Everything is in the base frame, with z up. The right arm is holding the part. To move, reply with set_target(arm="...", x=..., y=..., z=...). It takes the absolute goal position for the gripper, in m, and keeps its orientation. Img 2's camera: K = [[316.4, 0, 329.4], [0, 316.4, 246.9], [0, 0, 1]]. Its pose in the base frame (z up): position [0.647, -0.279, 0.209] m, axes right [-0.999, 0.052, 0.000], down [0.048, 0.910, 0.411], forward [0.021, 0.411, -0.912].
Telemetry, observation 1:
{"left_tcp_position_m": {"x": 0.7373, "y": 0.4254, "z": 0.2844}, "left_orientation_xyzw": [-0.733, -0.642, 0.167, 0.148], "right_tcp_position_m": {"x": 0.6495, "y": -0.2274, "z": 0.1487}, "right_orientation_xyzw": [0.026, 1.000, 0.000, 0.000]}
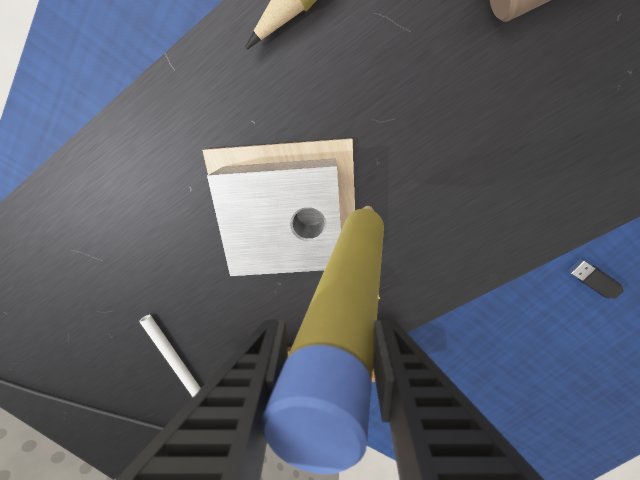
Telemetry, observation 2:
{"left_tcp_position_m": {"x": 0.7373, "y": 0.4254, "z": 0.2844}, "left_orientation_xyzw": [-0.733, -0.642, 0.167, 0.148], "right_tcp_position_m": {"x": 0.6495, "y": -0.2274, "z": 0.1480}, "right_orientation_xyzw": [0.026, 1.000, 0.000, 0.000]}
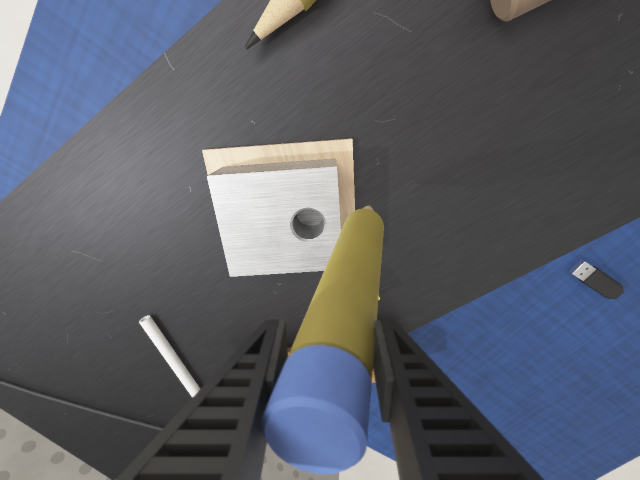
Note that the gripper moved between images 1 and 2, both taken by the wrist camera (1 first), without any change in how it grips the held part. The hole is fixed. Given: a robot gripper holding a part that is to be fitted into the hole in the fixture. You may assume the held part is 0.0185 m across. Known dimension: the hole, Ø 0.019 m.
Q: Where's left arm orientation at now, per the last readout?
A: [-0.733, -0.642, 0.167, 0.148]
